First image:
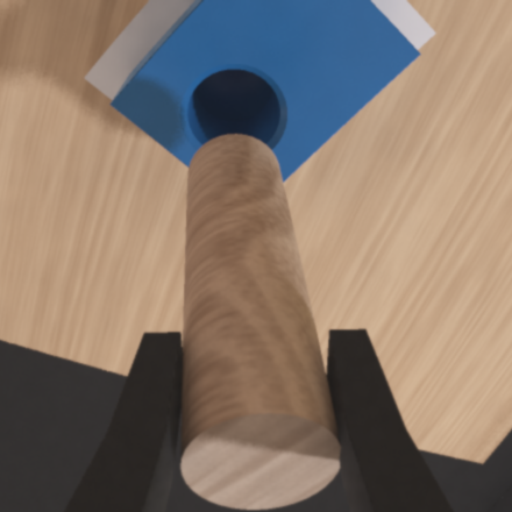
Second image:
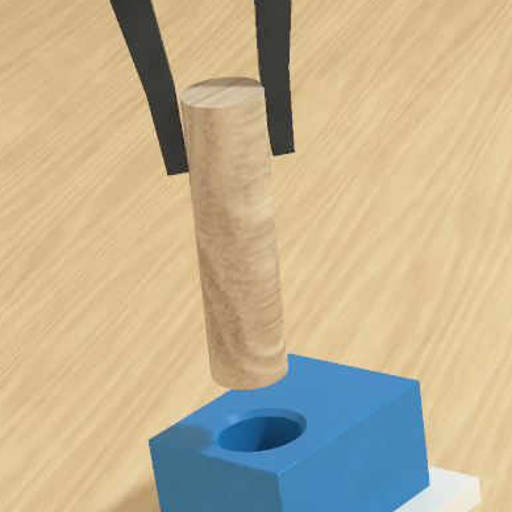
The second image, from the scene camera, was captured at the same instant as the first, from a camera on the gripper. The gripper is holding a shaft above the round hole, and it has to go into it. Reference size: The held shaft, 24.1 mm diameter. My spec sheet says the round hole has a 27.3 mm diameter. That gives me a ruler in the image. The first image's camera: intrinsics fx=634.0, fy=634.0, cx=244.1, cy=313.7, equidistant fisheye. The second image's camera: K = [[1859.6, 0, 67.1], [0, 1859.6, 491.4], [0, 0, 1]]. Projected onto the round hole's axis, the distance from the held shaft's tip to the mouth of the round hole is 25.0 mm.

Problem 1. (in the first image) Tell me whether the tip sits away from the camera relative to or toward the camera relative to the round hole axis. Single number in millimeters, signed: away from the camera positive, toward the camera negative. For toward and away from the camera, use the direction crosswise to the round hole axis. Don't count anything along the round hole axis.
8.9
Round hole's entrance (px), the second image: [258, 429]
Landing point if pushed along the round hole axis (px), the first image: [234, 144]
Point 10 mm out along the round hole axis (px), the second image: [254, 401]
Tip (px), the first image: [234, 176]
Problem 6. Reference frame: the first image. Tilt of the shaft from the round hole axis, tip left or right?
Left
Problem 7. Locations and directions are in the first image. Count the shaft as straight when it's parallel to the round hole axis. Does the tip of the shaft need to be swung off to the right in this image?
Yes.
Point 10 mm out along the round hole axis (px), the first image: [233, 126]
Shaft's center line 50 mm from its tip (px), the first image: [245, 294]
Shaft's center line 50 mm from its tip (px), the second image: [234, 224]
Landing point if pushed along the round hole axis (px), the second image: [259, 441]
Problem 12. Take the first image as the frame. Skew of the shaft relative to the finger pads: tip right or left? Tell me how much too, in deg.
Left, 3.5°
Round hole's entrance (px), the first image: [233, 115]
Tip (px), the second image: [249, 370]
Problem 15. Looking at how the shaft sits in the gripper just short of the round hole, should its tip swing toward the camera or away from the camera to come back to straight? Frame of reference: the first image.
Its tip should swing 4.9° away from the camera.
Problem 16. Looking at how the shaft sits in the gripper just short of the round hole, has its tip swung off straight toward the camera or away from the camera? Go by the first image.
Its tip has swung 4.9° toward the camera.
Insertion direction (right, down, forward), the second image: [0.18, 0.88, 0.45]
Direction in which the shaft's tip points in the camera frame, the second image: [0.14, 0.84, 0.53]
